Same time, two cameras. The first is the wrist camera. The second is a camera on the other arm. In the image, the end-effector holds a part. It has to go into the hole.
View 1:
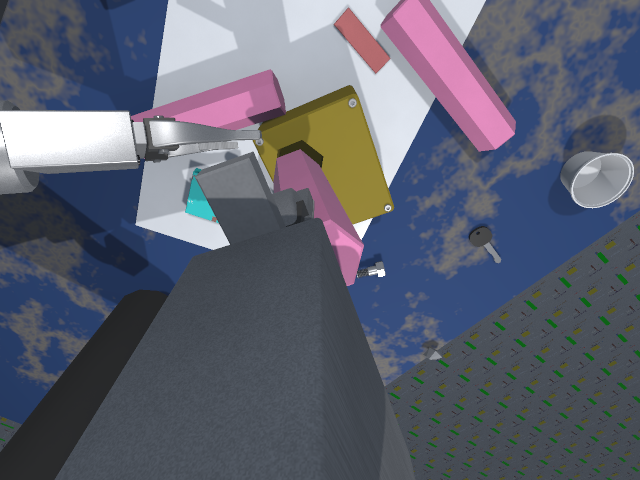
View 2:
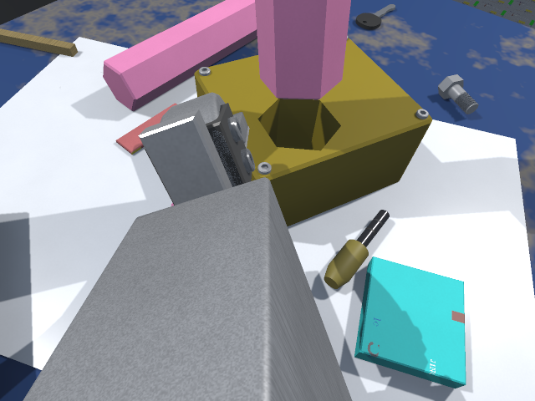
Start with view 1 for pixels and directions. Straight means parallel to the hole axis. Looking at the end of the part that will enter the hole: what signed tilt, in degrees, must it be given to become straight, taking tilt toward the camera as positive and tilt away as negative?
6.3°

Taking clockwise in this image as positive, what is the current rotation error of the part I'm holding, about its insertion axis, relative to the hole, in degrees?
+3.1°

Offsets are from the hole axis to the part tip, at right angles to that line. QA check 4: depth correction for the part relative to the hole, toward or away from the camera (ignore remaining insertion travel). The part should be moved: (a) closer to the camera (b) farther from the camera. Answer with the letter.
b

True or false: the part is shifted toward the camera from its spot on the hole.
True

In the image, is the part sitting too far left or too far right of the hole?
Left

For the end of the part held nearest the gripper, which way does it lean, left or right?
right
